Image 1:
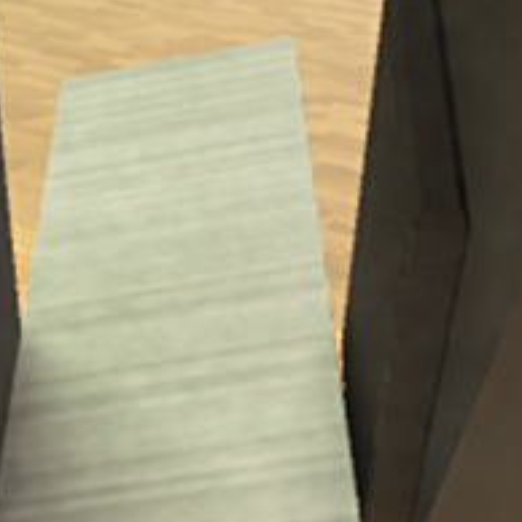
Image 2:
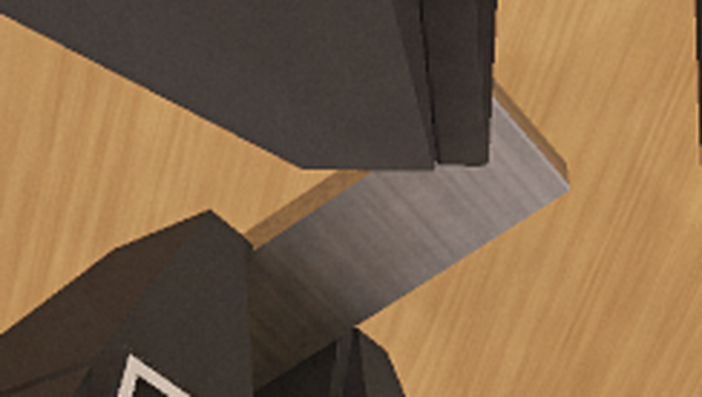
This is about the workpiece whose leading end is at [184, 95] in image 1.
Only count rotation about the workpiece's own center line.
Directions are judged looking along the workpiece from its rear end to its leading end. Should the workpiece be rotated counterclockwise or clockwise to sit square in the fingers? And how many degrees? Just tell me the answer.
clockwise, 11.2°
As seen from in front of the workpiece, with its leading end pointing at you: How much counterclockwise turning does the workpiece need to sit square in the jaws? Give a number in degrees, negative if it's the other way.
11.2
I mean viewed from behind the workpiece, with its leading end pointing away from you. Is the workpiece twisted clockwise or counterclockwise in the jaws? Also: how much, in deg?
counterclockwise, 11.2°
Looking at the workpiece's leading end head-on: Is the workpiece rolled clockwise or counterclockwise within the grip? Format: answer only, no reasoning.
clockwise
